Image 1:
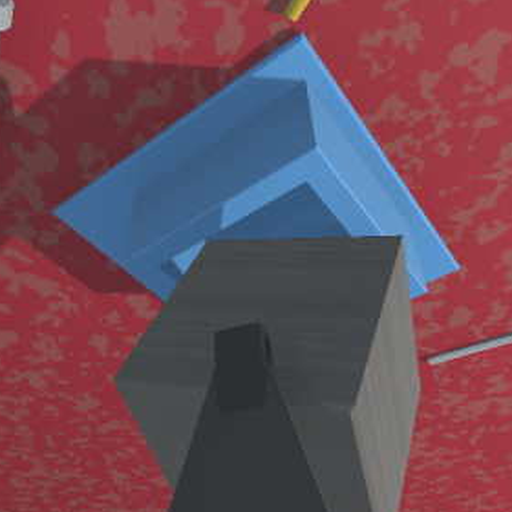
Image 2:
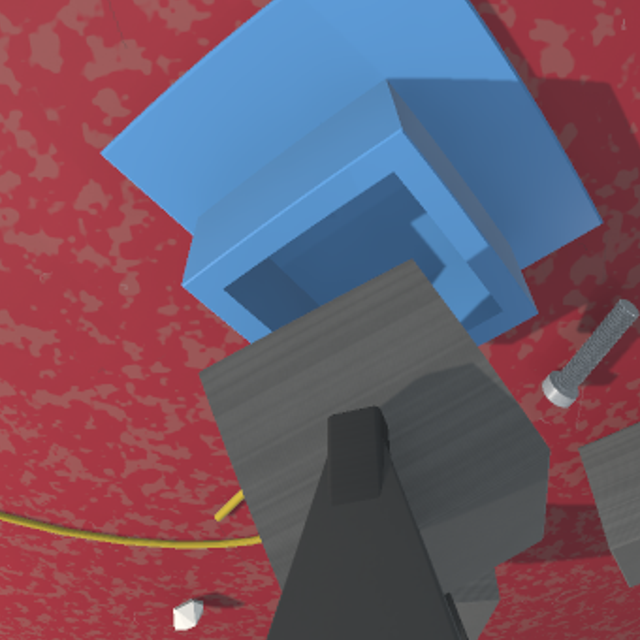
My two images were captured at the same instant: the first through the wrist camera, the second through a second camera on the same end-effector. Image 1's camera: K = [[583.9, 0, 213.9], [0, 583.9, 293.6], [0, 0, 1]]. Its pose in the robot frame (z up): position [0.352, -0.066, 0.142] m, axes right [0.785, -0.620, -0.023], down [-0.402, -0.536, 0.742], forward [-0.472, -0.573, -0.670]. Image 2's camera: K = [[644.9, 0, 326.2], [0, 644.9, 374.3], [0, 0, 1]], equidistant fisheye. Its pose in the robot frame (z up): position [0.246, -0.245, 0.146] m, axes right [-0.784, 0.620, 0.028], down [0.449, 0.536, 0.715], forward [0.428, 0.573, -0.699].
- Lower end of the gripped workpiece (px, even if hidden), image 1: x=316, y=313
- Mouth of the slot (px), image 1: x=278, y=278
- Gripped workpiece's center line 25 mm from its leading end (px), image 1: x=286, y=389
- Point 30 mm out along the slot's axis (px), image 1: x=284, y=369
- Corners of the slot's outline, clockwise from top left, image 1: x=157, y=266, x=306, y=181, x=395, y=289, x=257, y=349
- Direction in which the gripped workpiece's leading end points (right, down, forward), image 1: [0.38, -0.63, 0.68]
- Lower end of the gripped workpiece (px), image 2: x=336, y=374
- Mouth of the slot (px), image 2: x=367, y=299
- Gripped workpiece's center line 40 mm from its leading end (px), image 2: x=421, y=533
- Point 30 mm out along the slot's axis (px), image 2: x=379, y=397
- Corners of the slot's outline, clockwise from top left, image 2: x=222, y=289, x=393, y=171, x=503, y=311, x=347, y=396
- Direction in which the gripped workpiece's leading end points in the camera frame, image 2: [-0.38, -0.72, 0.58]
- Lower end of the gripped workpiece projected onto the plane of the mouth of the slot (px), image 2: x=333, y=320
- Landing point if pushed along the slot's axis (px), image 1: x=310, y=262
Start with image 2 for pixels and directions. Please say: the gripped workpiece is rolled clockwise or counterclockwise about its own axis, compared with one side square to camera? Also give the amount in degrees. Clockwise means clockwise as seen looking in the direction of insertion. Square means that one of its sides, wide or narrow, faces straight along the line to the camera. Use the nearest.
Clockwise, 1°
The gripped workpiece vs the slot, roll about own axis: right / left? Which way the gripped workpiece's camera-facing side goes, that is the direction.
Right
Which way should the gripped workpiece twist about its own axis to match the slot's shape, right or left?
Left
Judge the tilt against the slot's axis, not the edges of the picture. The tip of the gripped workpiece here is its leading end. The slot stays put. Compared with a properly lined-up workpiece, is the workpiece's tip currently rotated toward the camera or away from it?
The tip is rotated 7° toward the camera.
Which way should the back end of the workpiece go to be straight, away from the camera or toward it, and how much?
Toward the camera, 7 degrees.
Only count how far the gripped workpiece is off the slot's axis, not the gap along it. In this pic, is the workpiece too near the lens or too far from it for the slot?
Too far
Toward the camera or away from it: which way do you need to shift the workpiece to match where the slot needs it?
Toward
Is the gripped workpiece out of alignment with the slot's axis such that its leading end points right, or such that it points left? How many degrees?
Left, 20°
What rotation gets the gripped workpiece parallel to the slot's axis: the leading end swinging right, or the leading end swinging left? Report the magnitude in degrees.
Right, 20°
